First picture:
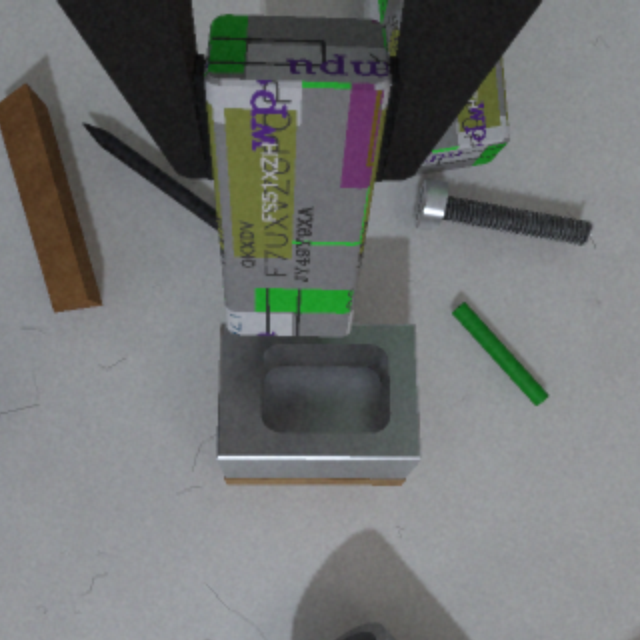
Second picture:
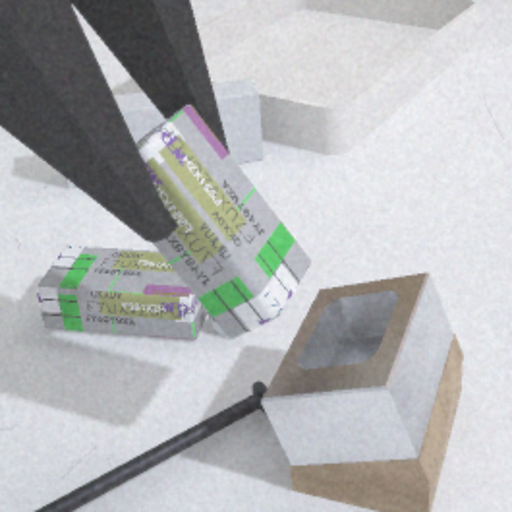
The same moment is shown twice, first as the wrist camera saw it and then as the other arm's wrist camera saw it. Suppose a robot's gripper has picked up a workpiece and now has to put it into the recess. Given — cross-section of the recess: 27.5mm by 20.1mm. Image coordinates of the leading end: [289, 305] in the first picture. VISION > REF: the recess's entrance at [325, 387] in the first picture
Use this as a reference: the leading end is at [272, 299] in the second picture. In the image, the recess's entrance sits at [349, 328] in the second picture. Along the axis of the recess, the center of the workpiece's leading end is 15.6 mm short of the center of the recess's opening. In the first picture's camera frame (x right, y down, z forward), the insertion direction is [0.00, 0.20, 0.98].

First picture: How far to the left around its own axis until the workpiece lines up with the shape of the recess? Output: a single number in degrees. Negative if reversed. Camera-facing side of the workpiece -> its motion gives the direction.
0
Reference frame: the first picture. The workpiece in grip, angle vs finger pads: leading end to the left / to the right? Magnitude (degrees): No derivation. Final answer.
1 deg left
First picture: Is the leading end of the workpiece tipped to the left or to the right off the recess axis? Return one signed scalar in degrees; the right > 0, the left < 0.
0
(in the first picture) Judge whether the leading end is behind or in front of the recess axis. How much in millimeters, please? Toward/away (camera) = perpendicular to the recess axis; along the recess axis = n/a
10 mm behind
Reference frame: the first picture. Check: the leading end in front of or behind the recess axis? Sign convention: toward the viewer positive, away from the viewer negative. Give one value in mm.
-10
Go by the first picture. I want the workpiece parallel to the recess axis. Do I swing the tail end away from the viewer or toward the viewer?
toward
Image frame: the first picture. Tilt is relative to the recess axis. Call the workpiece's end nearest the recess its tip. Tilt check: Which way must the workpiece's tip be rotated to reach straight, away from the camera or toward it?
The tip must be rotated 16° away from the camera.
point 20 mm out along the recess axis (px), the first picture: [331, 349]
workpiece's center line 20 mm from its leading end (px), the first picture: [292, 218]
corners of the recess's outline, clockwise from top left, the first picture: [261, 343], [388, 344], [391, 433], [260, 432]
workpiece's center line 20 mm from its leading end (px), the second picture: [218, 231]
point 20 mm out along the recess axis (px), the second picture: [318, 257]
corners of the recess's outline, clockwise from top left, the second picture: [328, 299], [402, 288], [373, 361], [293, 370]
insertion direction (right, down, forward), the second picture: [0.37, 0.86, 0.34]
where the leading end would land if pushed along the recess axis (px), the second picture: [298, 354]
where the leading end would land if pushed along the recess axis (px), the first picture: [289, 340]
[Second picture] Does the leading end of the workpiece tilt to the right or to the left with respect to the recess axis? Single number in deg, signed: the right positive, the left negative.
13
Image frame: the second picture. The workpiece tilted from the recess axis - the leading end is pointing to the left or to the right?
right
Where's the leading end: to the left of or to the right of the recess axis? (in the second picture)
left
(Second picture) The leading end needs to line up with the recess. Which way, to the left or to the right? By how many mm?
13 mm right
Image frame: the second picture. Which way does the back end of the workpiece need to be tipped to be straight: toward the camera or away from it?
The back end needs to be tipped toward the camera.
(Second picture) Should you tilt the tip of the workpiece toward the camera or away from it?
away
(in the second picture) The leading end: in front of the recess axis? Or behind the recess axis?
in front
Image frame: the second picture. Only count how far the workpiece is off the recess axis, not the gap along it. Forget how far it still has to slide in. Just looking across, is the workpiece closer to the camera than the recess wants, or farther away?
closer
